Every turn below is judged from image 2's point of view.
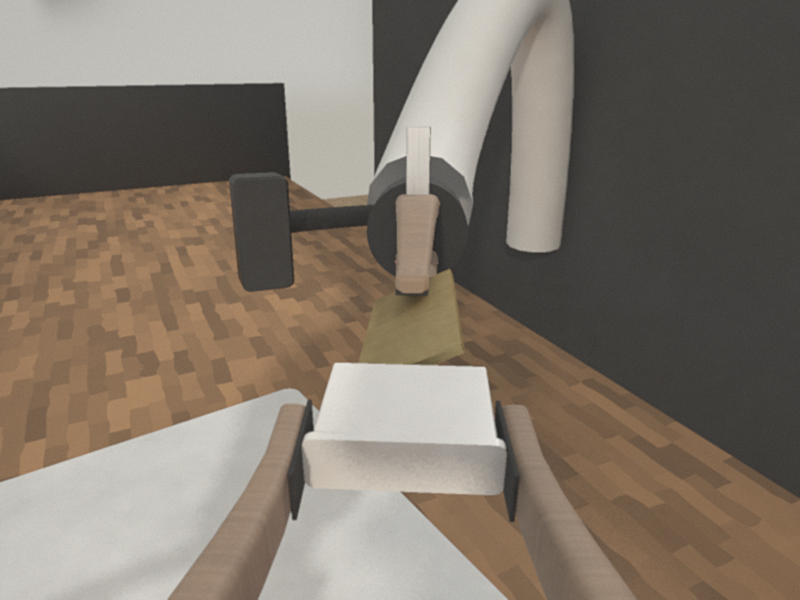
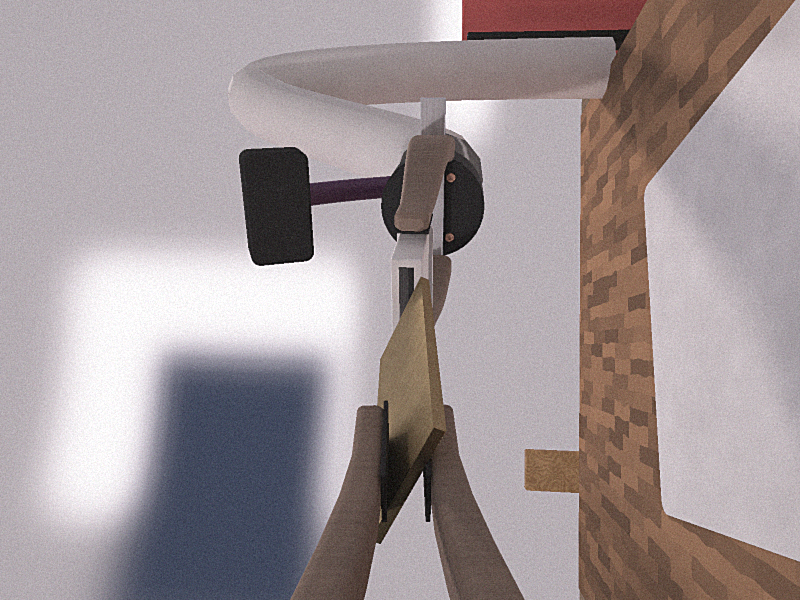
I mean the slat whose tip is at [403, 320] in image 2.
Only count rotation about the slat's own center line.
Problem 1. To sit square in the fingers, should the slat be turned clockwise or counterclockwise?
Counterclockwise

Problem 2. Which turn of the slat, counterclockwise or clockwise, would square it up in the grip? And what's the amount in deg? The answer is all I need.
Counterclockwise, 24°
